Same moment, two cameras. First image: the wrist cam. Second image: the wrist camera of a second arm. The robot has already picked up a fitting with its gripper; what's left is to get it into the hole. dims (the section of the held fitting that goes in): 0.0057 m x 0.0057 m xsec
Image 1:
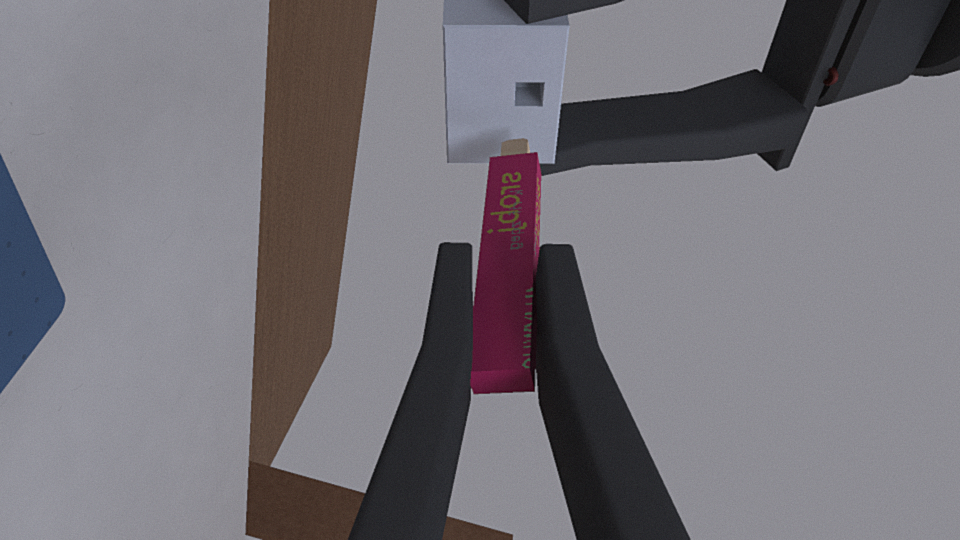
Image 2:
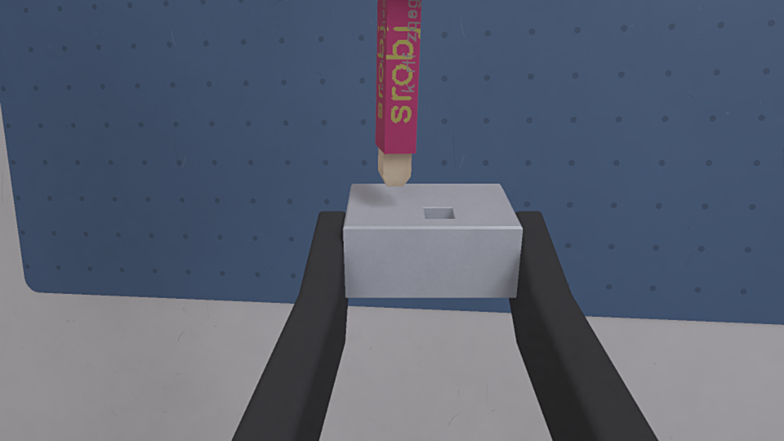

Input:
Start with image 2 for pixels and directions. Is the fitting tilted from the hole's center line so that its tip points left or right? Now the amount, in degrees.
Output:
Left, 1.2 deg

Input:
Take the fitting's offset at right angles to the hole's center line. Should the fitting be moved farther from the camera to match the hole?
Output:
No

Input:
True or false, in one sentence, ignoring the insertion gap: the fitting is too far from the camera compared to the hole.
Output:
True, it is too far from the camera.

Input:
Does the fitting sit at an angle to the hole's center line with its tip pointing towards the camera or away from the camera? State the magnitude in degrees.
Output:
Towards, 5.1 deg

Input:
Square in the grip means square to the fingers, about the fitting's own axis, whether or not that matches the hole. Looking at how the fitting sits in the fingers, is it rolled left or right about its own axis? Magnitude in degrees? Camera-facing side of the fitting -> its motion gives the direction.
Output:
Right, 12.7 deg

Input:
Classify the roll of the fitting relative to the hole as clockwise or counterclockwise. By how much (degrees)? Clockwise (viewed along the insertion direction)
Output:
Counterclockwise, 11.6 deg
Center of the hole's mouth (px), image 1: x=529, y=94
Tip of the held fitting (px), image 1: x=517, y=144
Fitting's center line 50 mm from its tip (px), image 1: x=505, y=319
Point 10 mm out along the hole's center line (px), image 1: x=531, y=122
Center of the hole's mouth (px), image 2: x=438, y=212
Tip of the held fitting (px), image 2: x=393, y=184
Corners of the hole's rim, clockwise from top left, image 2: x=423, y=207, x=452, y=207, x=454, y=218, x=425, y=218
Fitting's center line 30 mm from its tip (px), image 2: x=397, y=32
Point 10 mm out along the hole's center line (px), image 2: x=440, y=166
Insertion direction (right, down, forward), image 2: [0.00, 0.92, 0.40]
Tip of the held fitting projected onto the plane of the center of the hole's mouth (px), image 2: x=393, y=208
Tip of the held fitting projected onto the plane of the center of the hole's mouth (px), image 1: x=516, y=130
